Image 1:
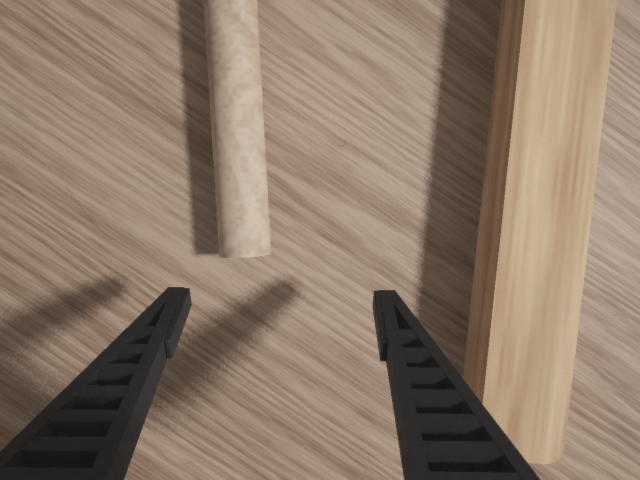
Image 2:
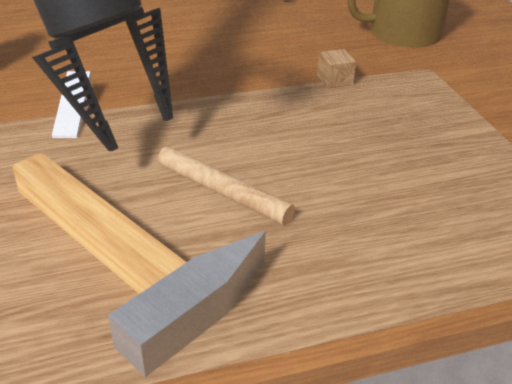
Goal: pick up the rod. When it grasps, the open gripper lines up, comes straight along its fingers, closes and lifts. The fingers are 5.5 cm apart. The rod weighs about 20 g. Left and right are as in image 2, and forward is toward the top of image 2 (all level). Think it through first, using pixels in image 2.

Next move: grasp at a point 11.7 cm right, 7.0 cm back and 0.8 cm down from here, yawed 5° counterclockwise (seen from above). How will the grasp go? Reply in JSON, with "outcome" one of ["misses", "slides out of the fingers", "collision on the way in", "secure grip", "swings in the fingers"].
Open fingertips: (262, 214) and (301, 177)
Their height above the table: 2.7 cm
Way in: clear.
Between the pads: nothing. They close 0.8 cm short of it.
Answer: {"outcome": "misses"}
